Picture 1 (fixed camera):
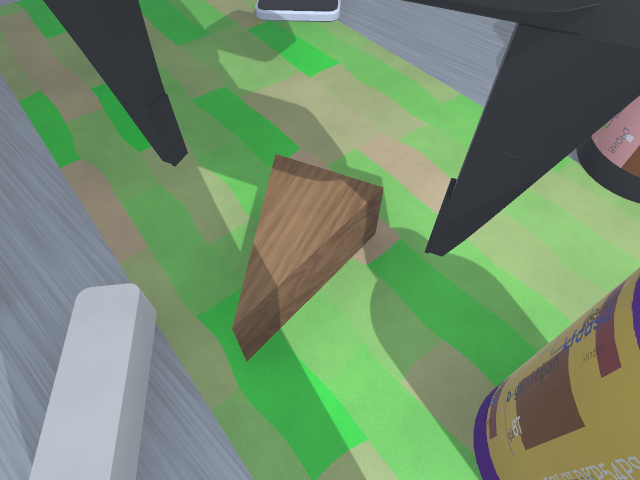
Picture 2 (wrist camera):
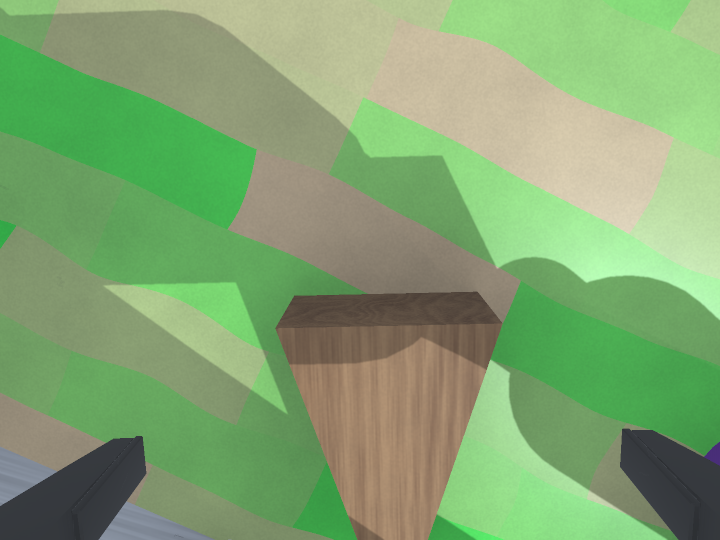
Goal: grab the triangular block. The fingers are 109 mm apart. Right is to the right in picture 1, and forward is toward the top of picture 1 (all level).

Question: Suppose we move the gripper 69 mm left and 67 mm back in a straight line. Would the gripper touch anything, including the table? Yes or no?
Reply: No
